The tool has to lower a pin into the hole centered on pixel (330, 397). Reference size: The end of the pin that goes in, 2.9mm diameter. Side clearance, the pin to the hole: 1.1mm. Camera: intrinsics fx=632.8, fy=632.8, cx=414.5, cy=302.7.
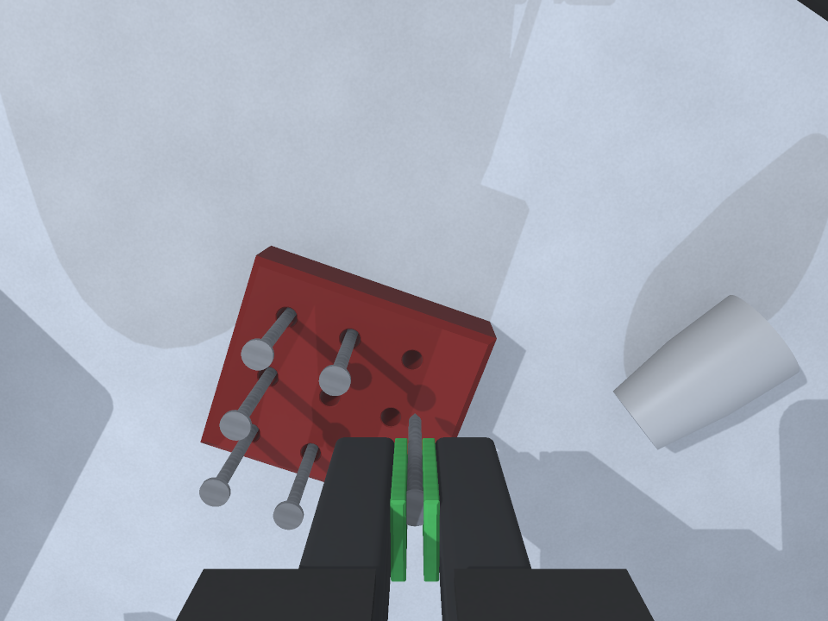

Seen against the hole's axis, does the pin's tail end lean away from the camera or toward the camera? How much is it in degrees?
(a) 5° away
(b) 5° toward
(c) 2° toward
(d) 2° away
c
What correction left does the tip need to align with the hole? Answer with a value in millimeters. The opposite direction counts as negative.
21
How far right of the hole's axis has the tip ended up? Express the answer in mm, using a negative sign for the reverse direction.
21
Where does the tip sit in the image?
(415, 414)
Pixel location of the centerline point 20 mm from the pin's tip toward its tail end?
(415, 449)
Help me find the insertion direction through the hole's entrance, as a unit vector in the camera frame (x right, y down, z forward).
[0.01, -0.24, 0.97]
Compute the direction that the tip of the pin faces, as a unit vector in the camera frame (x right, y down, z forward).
[0.00, -0.20, 0.98]
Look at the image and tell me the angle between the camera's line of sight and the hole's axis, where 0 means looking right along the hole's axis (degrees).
24
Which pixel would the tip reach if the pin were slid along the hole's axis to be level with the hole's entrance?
(415, 400)
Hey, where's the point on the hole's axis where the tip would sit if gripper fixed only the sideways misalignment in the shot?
(325, 410)
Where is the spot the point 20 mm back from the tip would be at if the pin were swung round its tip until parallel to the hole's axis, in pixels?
(414, 453)
